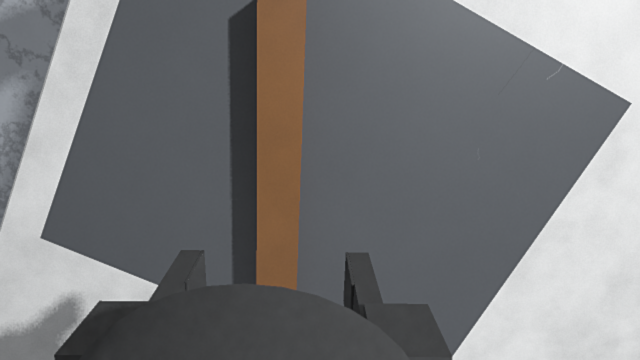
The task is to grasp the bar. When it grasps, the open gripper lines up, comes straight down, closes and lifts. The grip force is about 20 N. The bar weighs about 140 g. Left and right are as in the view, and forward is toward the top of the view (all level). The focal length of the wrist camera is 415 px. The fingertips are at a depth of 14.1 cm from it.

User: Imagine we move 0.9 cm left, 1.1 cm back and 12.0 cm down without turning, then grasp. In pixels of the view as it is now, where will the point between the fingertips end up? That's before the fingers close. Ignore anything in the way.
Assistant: [276, 192]

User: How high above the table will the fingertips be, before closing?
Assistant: 2.2 cm

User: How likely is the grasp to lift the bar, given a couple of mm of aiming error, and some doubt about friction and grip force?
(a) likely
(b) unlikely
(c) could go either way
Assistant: a

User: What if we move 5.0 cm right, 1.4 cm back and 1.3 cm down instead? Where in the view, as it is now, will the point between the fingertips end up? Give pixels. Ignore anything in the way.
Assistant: [409, 289]

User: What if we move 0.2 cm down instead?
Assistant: [275, 273]
